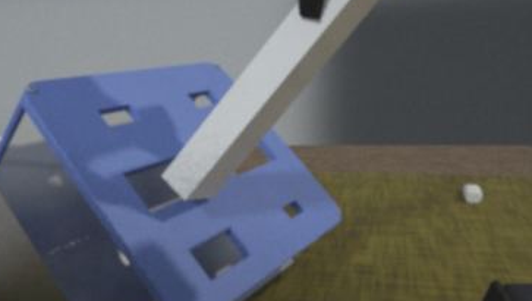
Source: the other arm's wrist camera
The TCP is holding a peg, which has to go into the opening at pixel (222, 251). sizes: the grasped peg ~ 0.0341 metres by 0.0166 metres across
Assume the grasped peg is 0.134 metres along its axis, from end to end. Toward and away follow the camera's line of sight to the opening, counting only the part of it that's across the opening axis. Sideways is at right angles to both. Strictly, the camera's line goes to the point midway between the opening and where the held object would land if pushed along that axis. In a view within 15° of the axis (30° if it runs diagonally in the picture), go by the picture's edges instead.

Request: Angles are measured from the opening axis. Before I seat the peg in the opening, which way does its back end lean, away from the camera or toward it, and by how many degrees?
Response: Away from the camera, by 21 degrees.

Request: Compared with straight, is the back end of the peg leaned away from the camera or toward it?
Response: Away from the camera

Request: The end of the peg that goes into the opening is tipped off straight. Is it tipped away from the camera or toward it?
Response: toward

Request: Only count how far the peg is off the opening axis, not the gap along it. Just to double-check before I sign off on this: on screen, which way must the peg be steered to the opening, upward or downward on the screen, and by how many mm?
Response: Downward, 33.9 mm

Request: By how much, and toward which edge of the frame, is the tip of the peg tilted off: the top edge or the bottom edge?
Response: 5° toward the bottom edge

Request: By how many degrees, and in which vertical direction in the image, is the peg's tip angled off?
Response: 5° down
